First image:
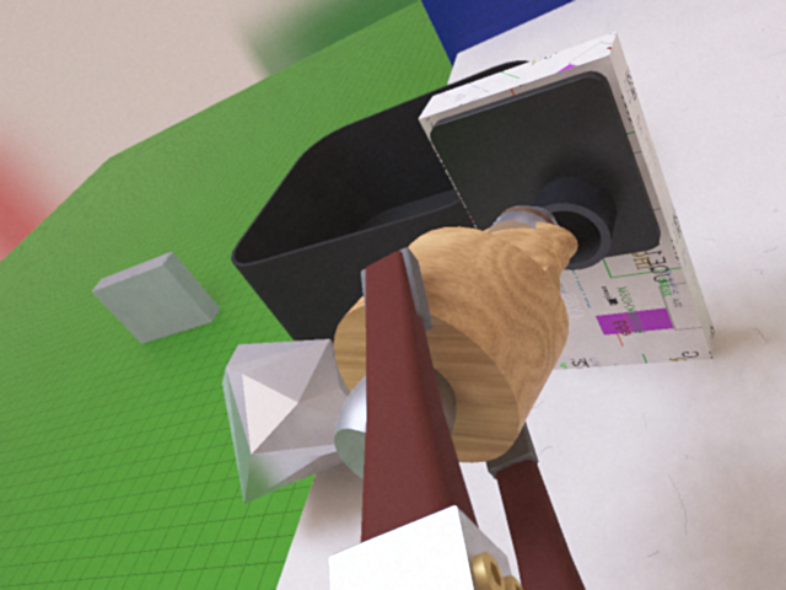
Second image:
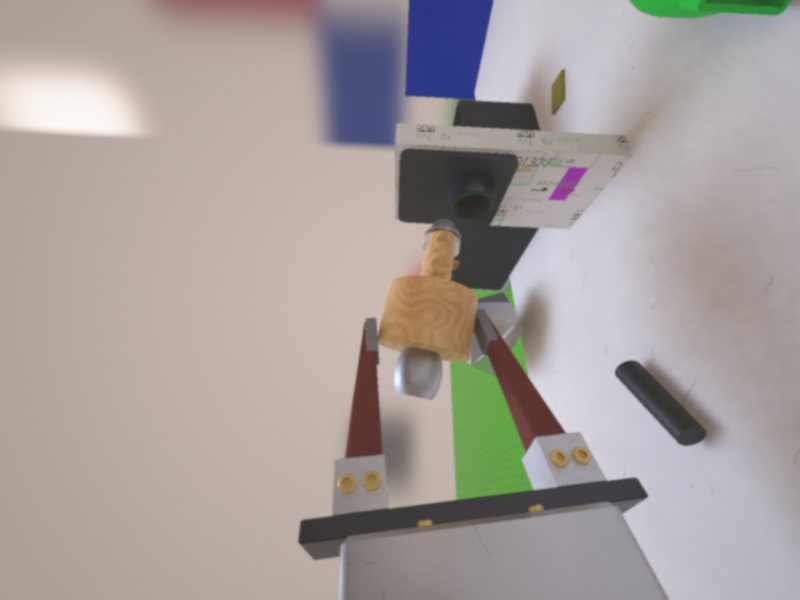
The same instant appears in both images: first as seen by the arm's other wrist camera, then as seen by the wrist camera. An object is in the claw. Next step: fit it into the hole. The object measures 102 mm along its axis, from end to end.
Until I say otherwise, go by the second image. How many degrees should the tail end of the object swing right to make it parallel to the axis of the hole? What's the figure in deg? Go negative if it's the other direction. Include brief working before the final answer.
Leading end at (444, 224)
50 mm back along its center line: (431, 301)
If it were straight, that would be at (445, 299)
The difference has a component of 15.1 px left
At about 1.83 px/mm, that's 15.1 / 1.83 = 8.3 mm
Its tail end leans asin(8.3 / 50) = 10° that way, so its leading end points right
Answer: 10
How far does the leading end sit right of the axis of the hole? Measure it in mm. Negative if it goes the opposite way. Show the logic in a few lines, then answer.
Leading end at (444, 224), hole at (472, 207)
Gap along the axis ≈ 13.3 mm
Pushed straight in, it lands at (444, 206)
Its miss has a component of 27.7 px left
Scale that way ≈ 1.64 px/mm
Offset = 27.7 / 1.64 = 16.9 mm
Answer: -16.9
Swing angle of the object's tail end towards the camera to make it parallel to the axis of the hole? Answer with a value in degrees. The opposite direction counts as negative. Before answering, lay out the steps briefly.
If it were straight, the object would be seen about 53° from end-on
It's seen about 58° from end-on
Its tail end leans 58 - 53 = 5° away from the camera, so its leading end points towards the camera
Answer: 5
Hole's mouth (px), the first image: (566, 238)
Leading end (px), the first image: (538, 222)
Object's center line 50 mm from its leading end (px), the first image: (471, 317)
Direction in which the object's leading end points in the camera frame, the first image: [0.50, -0.57, 0.65]
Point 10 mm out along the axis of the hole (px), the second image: (473, 220)
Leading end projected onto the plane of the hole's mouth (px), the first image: (547, 198)
